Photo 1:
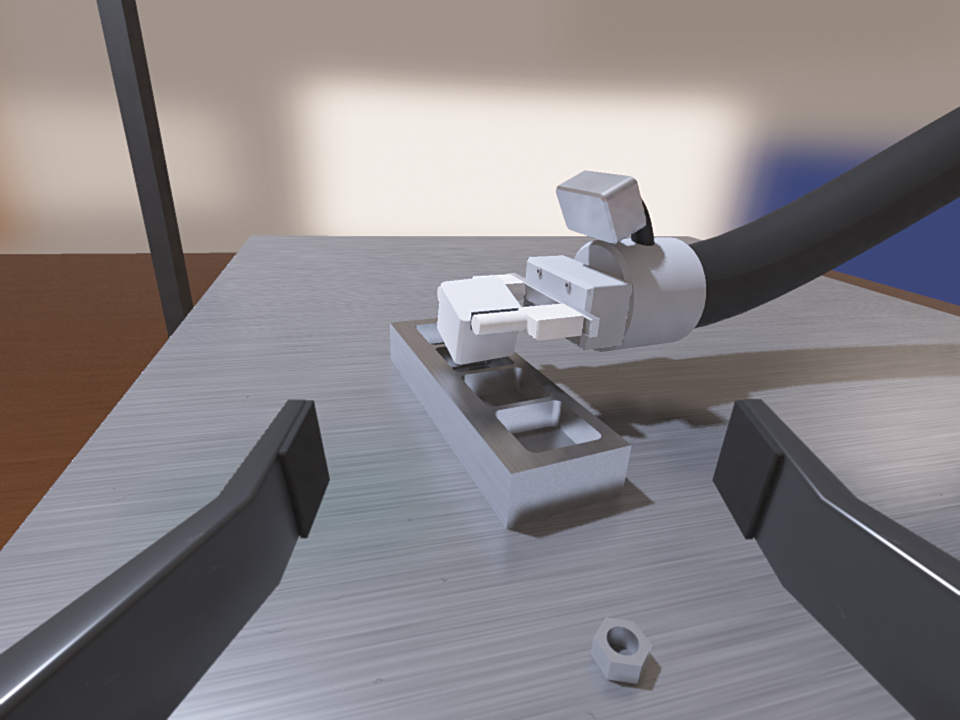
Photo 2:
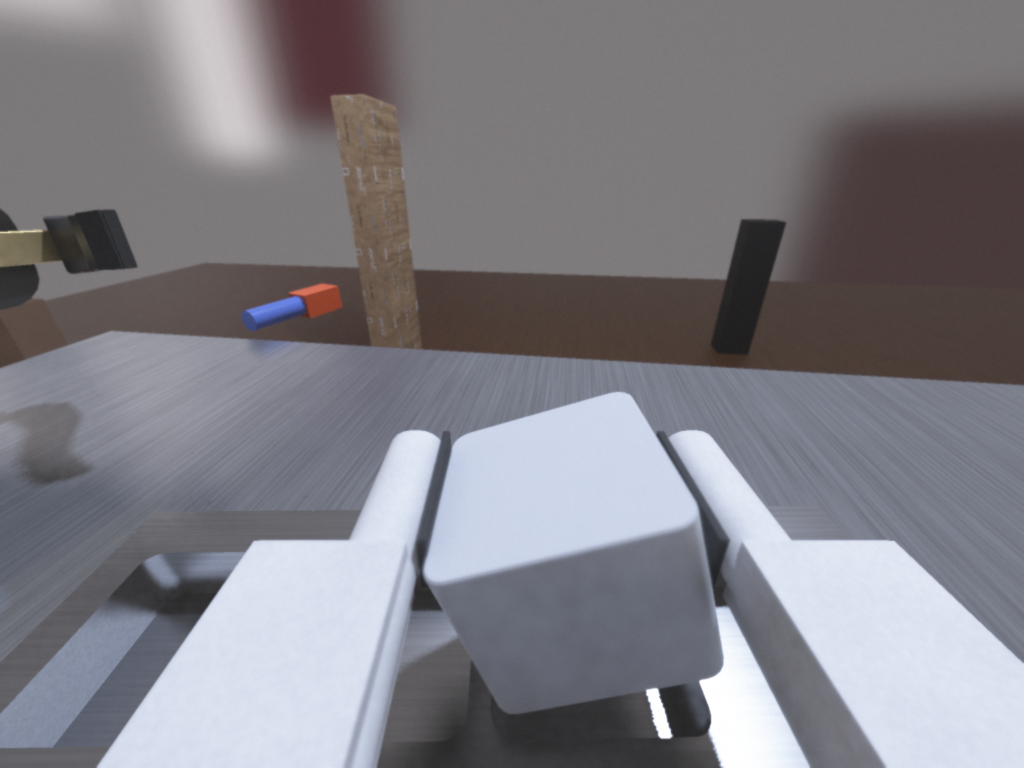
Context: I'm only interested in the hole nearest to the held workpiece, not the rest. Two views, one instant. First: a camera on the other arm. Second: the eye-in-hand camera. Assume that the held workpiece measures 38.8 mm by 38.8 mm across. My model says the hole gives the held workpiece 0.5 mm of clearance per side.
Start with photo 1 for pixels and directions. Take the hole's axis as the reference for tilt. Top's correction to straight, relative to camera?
18° away from the camera.
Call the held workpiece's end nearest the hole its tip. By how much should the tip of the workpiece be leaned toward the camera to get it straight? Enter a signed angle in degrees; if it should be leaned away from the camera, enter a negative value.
18°
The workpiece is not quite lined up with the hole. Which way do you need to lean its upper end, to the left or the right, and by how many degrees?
To the left, 5°
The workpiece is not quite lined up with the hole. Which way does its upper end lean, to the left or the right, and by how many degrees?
To the right, 5°
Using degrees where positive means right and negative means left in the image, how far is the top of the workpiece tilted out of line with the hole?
5°
